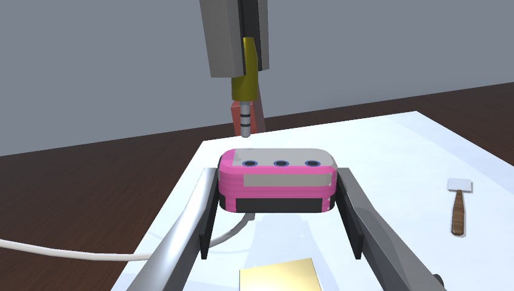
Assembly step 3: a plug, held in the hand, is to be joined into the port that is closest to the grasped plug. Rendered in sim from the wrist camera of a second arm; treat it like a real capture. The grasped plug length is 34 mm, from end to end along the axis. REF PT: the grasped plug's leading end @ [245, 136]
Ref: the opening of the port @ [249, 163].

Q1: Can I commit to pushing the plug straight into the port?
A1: Not yet. Move the plug 1.5 mm to the right and 1.0 mm nearer to the camera. Then push it straight in.
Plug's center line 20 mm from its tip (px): [244, 81]
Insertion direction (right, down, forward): [0.00, 0.94, 0.34]
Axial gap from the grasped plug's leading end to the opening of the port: 10.2 mm
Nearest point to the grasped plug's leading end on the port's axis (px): [249, 137]
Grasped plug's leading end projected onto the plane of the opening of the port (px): [246, 162]
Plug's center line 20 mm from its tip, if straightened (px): [244, 81]
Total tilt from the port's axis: 1°
